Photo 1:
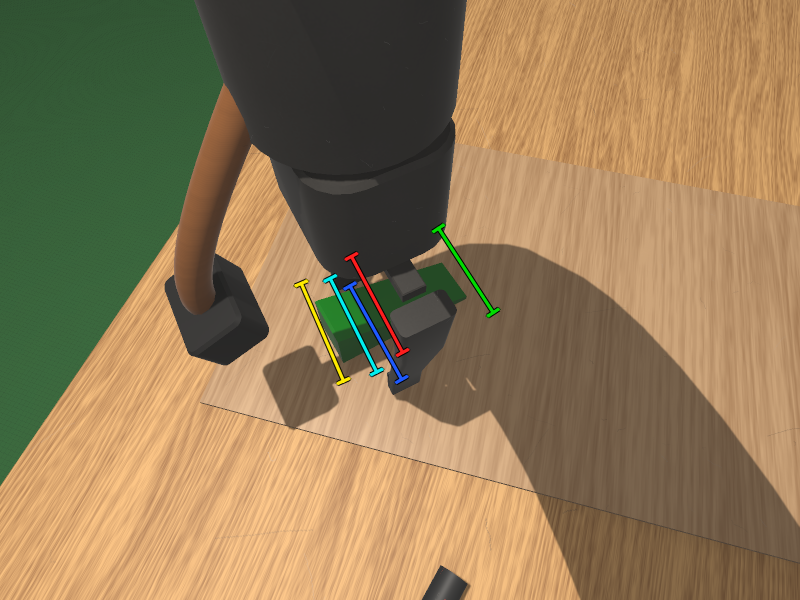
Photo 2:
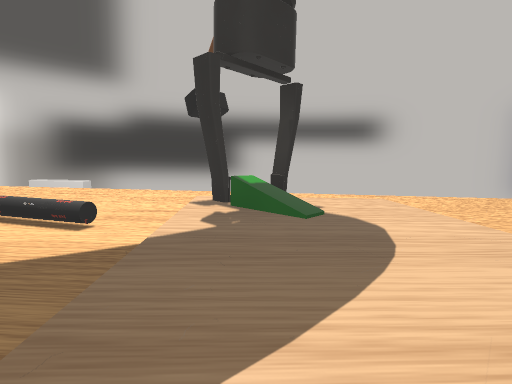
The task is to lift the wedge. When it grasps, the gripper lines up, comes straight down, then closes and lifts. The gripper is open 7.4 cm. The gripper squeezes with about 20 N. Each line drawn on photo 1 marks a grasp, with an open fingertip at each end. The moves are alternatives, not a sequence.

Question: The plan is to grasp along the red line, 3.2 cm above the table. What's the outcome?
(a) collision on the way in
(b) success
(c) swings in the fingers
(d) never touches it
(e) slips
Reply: d

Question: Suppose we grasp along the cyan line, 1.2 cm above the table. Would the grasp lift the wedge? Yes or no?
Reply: Yes

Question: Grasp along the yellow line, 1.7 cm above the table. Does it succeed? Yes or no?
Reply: Yes

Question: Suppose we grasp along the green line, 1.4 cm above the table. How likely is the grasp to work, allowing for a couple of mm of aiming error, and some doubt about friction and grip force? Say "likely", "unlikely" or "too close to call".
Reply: unlikely
